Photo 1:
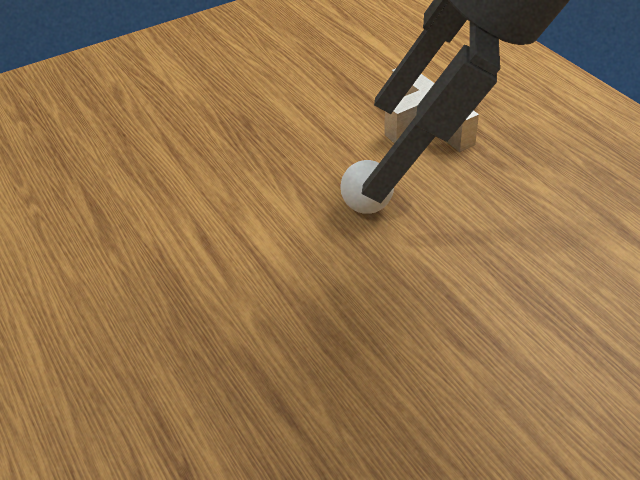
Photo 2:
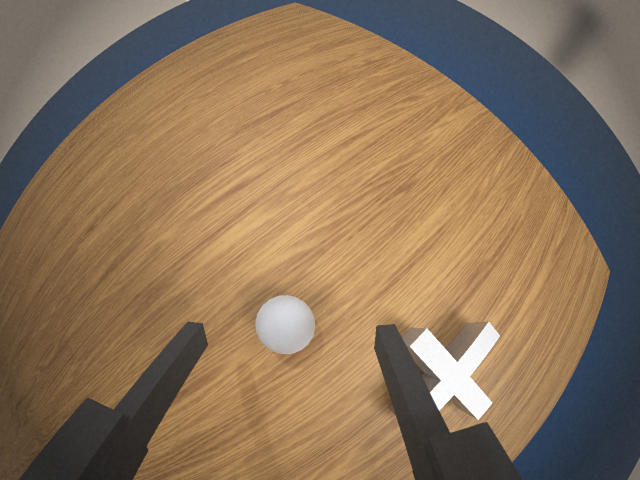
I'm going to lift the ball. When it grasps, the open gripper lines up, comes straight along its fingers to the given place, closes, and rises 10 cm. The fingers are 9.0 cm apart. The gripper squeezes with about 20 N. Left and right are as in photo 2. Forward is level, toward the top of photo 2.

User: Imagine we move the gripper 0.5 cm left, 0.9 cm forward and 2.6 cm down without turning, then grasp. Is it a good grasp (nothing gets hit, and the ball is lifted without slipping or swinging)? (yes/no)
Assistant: yes

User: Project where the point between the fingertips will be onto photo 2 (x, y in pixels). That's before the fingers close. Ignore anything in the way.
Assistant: [284, 321]

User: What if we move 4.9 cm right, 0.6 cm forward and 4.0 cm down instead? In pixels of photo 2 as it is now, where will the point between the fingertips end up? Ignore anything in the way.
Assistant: [368, 325]

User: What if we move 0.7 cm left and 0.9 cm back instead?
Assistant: [272, 355]

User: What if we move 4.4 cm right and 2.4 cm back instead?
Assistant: [372, 383]

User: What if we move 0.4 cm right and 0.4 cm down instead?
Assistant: [294, 338]
